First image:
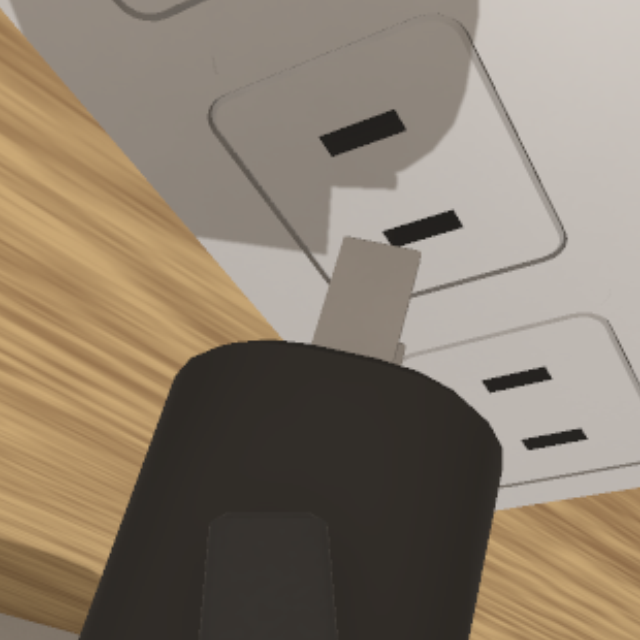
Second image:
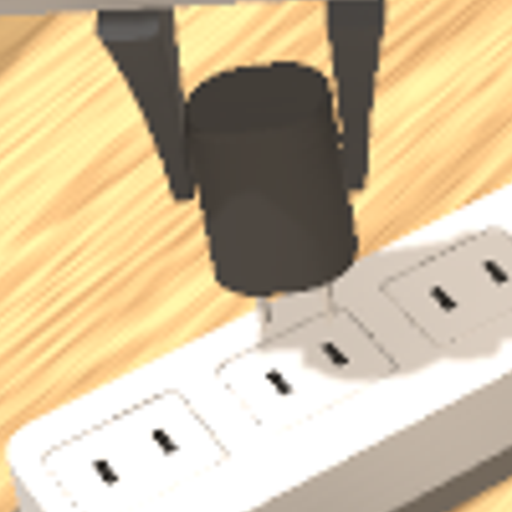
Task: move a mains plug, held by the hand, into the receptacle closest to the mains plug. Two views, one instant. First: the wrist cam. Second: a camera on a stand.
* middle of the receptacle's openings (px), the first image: (393, 183)
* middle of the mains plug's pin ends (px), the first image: (377, 295)
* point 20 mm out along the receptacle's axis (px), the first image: (376, 359)
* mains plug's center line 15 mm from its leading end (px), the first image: (336, 442)
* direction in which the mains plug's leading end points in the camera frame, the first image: [0.26, -0.86, 0.44]
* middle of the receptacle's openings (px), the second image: (307, 368)
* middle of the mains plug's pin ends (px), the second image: (298, 320)
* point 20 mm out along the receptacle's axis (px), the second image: (295, 296)
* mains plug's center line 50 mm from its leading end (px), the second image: (258, 111)
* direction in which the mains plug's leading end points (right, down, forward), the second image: [0.07, 0.87, 0.48]
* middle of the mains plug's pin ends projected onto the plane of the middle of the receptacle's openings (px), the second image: (305, 367)
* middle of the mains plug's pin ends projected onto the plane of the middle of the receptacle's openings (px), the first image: (388, 185)

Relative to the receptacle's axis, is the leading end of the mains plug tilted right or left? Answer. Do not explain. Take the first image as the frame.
right

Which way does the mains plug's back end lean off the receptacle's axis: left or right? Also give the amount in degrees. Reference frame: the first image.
left, 7.8°

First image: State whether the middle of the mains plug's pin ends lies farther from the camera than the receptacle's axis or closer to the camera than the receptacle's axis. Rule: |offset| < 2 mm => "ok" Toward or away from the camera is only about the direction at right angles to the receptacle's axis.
ok

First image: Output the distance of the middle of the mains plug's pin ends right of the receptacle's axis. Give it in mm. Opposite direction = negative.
-0.5

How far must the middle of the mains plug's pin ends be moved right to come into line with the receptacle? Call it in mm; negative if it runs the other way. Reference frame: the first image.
0.5

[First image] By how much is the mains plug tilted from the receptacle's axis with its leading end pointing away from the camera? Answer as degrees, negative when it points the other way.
-2.4

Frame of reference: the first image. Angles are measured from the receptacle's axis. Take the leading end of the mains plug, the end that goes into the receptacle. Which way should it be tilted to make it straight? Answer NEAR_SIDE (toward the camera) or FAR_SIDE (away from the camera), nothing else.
FAR_SIDE

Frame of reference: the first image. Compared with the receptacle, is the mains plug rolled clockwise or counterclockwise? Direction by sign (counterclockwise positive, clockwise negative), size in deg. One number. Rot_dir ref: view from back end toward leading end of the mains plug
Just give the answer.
-30.6
